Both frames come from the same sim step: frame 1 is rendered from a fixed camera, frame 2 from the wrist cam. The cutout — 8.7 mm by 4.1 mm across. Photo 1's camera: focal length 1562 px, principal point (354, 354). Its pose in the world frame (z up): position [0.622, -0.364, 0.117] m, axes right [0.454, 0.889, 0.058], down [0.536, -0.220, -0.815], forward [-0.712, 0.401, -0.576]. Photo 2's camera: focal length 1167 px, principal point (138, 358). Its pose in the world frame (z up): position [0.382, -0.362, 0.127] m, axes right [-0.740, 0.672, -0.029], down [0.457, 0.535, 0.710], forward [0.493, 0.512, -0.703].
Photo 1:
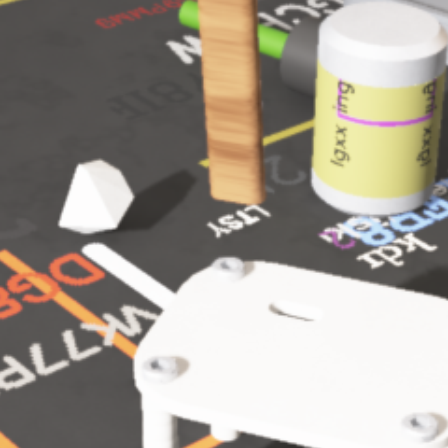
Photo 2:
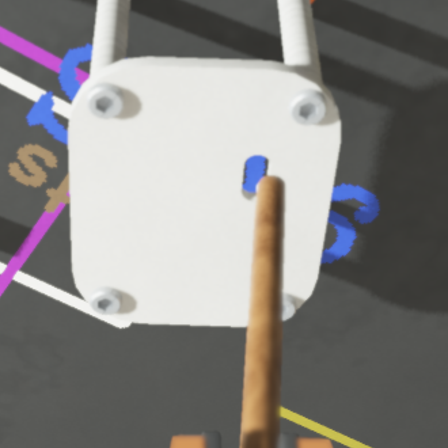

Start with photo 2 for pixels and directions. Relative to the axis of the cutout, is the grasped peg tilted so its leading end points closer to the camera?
No
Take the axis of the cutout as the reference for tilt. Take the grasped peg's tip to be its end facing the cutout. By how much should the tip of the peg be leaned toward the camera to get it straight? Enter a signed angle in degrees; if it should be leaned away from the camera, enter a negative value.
3°
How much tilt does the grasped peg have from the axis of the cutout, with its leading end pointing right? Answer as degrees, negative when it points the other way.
+4
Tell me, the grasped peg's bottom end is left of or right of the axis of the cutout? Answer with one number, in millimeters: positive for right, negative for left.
+1.8
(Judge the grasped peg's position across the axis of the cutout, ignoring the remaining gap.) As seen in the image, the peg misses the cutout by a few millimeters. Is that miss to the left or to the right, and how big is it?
To the right, 1.8 mm
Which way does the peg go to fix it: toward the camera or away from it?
Away from the camera, 9.6 mm.
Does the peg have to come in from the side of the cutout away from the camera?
No
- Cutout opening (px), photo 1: (295, 310)
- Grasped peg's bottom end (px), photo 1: (238, 195)
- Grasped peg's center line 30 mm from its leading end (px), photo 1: (228, 10)
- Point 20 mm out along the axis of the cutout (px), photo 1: (300, 197)
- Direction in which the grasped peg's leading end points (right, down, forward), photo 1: [0.00, 0.78, 0.63]
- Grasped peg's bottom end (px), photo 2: (270, 201)
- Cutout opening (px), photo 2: (255, 178)
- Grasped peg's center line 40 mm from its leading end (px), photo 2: (260, 413)
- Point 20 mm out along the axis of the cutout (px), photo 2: (261, 264)
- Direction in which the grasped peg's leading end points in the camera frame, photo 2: [0.11, -0.68, 0.73]
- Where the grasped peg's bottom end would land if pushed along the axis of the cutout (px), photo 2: (263, 124)
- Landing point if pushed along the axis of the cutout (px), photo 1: (236, 297)
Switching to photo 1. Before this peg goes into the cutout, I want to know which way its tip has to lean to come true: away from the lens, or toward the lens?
Toward the lens
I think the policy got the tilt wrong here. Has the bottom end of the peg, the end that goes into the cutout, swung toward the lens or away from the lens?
away
